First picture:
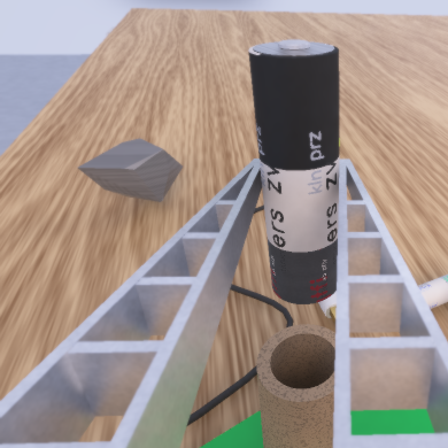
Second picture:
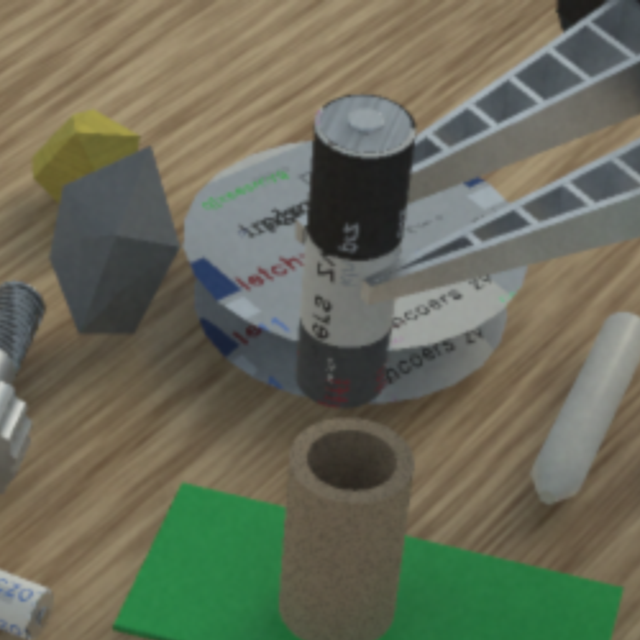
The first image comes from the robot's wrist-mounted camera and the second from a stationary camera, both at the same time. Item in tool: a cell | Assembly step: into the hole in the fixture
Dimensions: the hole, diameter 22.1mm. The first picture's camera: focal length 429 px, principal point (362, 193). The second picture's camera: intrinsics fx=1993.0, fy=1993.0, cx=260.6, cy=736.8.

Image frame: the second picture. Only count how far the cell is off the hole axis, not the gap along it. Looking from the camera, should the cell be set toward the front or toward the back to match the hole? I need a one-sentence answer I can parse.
It should be set toward the back.

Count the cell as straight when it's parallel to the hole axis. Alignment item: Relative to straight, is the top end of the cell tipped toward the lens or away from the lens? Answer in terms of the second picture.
The top end is tipped 3° toward the lens.

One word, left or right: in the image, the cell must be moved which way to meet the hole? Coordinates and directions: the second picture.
right

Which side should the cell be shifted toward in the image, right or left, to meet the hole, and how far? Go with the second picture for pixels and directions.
Right, 4.7 mm

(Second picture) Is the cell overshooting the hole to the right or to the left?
left
